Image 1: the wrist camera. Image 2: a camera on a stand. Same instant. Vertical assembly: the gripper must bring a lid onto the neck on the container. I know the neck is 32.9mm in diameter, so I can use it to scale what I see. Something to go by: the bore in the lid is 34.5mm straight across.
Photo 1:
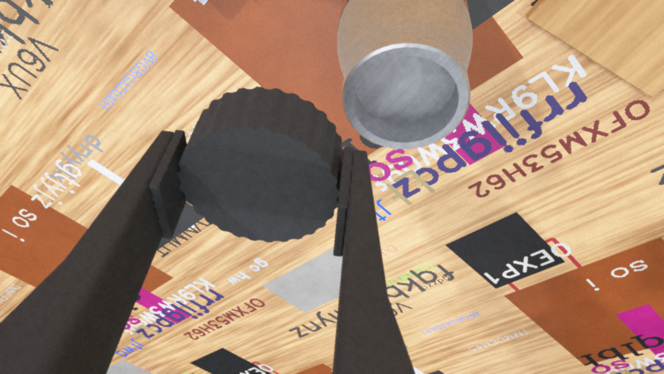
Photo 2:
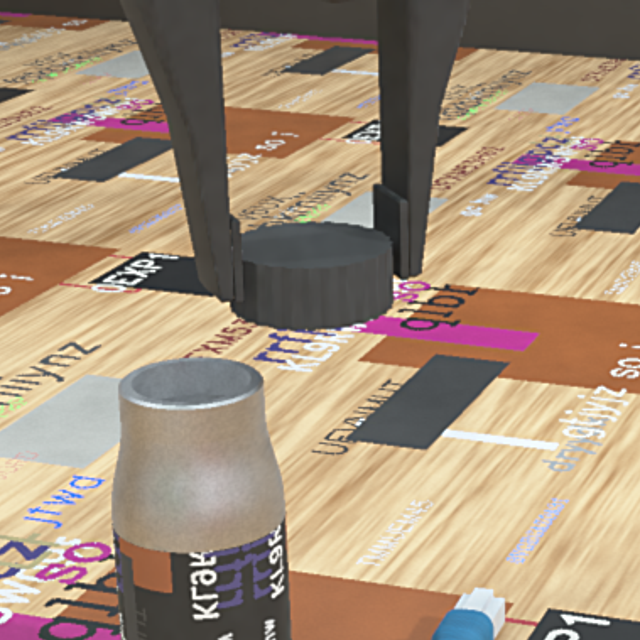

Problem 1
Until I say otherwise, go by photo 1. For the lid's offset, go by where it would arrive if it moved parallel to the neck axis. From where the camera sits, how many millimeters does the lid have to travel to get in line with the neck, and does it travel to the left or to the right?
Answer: 33.4 mm, to the right

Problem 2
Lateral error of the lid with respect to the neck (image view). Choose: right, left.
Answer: Left

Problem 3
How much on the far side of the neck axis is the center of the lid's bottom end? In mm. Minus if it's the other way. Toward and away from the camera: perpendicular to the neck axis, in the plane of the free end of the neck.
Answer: 13.0

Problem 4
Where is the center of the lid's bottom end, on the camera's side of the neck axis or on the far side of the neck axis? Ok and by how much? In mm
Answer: Far side, 13.0 mm
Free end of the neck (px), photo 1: (405, 102)
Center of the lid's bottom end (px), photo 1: (269, 149)
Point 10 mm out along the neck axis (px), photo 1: (405, 126)
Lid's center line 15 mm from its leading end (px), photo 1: (258, 190)
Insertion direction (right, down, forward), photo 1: [0.09, -0.70, 0.71]
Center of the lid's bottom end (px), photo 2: (312, 304)
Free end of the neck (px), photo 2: (191, 380)
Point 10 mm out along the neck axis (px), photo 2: (188, 339)
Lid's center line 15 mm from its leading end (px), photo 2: (310, 244)
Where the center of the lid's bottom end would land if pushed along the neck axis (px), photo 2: (313, 344)
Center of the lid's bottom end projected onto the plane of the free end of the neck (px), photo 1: (275, 125)

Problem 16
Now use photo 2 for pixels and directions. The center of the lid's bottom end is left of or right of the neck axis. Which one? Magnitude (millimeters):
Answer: Right, 28.8 mm

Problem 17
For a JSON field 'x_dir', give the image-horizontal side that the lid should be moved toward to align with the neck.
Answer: left
